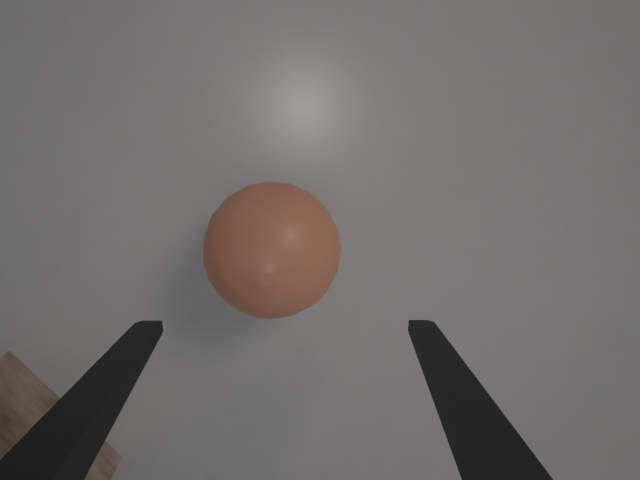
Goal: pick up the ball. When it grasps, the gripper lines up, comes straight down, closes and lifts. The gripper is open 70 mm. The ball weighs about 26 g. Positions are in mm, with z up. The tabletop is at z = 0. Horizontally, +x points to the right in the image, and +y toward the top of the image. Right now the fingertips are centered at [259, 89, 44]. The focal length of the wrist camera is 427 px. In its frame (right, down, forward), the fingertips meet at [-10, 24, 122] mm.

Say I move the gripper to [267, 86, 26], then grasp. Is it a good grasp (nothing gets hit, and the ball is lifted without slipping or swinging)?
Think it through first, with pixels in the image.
Open fingertips: [206, 303] and [419, 303]
Their height above the table: 26 mm
Way in: clear.
The fingers overlap it by 12 mm from their tips.
They only catch its edge, so the first finger pushes it aside.
Answer: No.

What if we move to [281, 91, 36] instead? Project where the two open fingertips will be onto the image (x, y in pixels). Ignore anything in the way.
[245, 306] and [476, 306]

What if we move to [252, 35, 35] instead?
[171, 447] and [372, 445]
